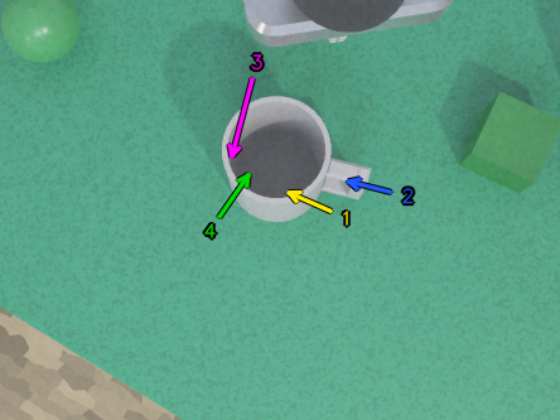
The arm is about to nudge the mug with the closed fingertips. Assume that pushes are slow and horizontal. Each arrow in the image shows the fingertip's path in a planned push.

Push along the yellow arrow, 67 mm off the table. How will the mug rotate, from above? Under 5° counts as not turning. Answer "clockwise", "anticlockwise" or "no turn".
clockwise
